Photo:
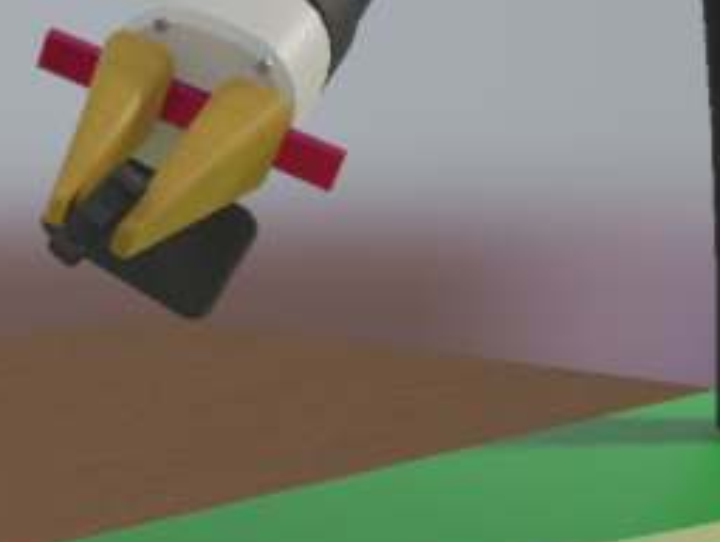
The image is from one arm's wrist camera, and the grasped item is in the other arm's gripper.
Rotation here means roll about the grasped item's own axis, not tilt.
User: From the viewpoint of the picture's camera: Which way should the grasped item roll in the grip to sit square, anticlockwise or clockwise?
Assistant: anticlockwise
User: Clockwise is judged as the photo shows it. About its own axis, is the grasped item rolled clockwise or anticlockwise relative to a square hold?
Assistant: clockwise
